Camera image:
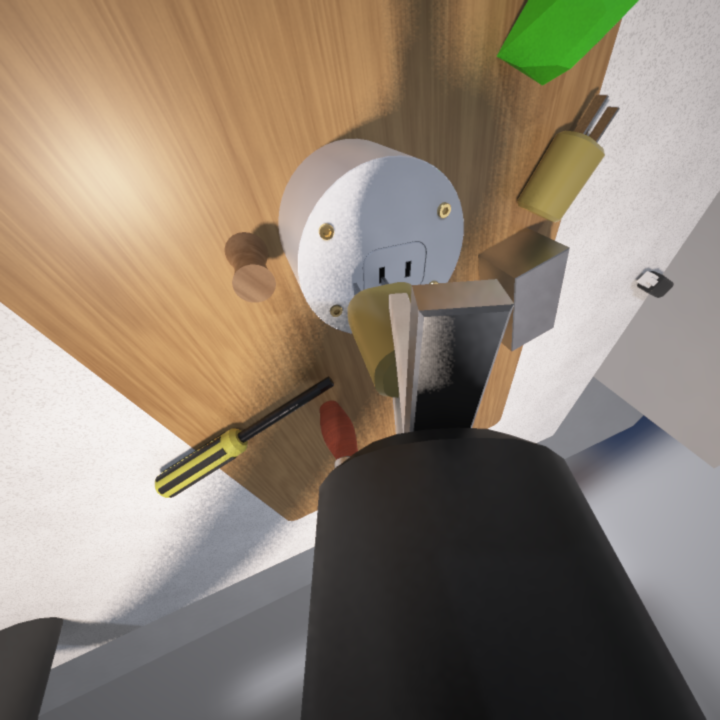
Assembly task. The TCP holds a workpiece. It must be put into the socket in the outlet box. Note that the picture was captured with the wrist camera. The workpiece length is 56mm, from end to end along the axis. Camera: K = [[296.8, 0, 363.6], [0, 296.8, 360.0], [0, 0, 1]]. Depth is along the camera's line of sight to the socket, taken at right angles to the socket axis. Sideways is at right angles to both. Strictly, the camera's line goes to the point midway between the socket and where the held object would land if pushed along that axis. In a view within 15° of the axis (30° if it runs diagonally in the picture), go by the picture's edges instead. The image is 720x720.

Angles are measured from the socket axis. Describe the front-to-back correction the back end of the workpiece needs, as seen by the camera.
Leaning away from the camera
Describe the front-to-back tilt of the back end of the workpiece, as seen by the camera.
Leaning toward the camera
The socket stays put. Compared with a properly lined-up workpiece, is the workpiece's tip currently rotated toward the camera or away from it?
The tip is rotated 4° away from the camera.
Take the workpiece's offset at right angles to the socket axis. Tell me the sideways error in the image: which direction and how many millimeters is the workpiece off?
Left, 12.4 mm
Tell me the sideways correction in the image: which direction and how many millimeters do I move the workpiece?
Right, 12.4 mm
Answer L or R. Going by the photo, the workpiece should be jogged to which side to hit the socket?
R
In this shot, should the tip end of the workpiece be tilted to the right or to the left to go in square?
It should be tilted to the left.
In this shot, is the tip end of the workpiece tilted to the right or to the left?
It's tilted to the right.
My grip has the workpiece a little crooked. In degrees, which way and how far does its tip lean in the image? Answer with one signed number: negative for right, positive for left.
-4°
